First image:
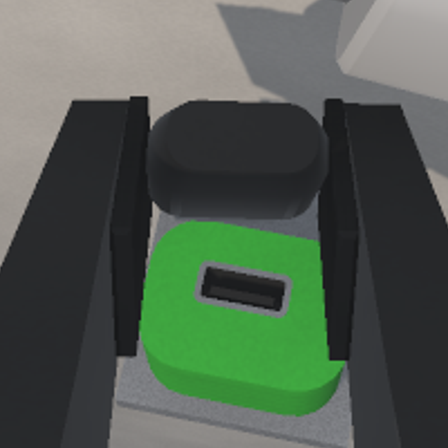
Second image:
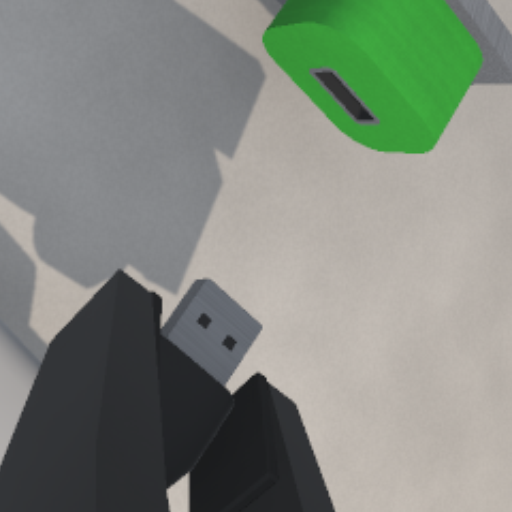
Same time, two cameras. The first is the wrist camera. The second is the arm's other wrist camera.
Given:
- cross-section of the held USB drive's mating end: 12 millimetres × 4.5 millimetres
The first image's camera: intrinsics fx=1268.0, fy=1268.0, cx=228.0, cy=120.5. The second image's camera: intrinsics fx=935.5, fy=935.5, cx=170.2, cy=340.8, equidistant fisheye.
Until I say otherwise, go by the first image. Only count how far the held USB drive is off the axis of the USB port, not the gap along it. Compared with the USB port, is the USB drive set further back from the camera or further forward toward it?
Further forward

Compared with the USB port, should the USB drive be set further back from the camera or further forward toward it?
Further back

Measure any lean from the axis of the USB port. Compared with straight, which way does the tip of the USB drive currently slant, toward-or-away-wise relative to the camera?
Away from the camera

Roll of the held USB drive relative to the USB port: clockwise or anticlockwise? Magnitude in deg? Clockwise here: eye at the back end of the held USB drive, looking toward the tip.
11 deg anticlockwise

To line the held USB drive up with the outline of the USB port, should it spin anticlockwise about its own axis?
no

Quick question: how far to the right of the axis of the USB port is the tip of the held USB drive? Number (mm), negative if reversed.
-2

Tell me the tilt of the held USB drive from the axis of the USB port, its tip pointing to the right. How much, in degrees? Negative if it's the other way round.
-4

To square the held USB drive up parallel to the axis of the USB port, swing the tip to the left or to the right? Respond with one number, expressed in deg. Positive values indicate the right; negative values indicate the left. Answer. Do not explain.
4

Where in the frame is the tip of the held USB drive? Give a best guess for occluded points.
(225, 204)

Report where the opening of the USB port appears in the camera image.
(243, 288)

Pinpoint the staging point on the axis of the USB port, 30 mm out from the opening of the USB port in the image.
(242, 221)

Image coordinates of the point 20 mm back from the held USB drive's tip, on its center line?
(236, 162)

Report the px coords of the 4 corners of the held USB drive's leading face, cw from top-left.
(176, 184), (275, 187), (275, 224), (174, 220)

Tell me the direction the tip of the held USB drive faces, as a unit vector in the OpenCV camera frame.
[-0.06, 0.28, 0.96]

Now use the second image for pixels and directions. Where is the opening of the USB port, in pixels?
(345, 96)

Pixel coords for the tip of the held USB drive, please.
(229, 302)

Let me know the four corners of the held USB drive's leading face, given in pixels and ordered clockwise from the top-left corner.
(194, 279), (208, 276), (264, 326), (249, 327)

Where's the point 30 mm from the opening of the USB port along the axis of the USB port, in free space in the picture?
(250, 242)

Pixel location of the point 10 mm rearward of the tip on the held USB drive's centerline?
(194, 355)

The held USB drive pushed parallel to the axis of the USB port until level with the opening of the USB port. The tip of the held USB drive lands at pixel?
(358, 103)

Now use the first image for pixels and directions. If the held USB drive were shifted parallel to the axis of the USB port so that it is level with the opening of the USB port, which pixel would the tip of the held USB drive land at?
(229, 297)

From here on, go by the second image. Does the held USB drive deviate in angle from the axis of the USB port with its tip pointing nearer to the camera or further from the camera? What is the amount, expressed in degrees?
9 deg further

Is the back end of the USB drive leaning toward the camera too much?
Yes
